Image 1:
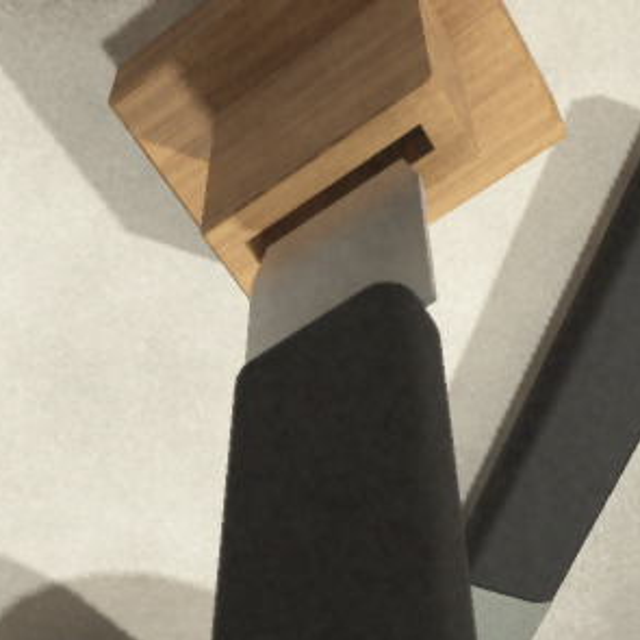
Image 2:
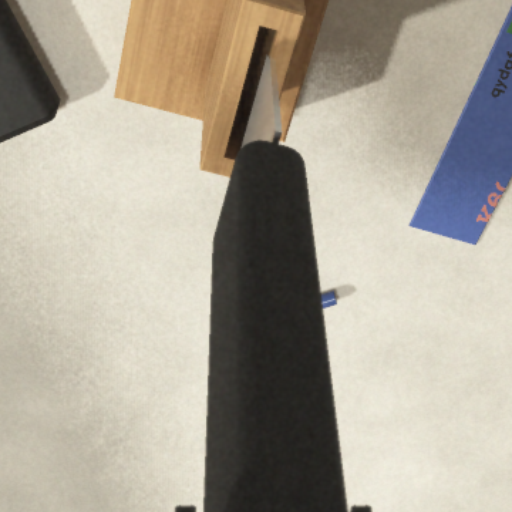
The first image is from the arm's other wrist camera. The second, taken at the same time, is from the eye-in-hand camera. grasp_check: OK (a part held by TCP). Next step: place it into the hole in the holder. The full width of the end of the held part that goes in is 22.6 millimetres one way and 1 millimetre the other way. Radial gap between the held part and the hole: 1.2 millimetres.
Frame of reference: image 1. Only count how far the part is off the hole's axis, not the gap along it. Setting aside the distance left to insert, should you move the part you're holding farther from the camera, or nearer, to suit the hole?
Farther
